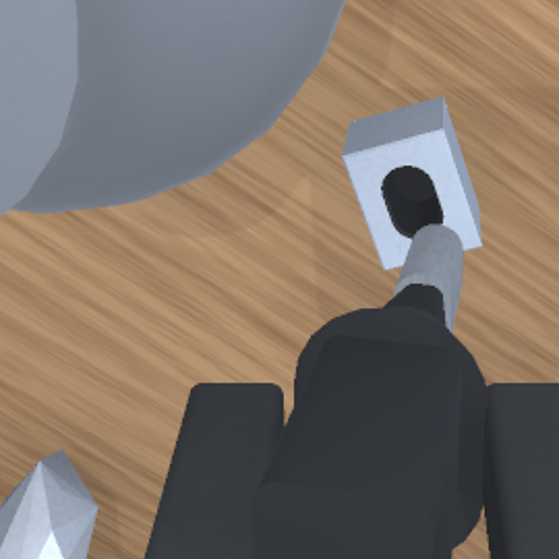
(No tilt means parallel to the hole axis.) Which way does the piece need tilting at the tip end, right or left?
Left
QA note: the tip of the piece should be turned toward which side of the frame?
Left
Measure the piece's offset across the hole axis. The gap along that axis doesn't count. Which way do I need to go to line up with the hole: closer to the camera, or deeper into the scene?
Deeper into the scene.
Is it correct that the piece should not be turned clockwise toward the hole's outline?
Yes
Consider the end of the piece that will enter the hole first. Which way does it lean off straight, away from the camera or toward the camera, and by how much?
Away from the camera, 5.0°
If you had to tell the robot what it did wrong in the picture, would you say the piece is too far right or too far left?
I'd say it's too far right.
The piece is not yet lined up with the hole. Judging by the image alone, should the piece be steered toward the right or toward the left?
Toward the left
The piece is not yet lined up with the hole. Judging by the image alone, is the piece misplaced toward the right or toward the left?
Toward the right
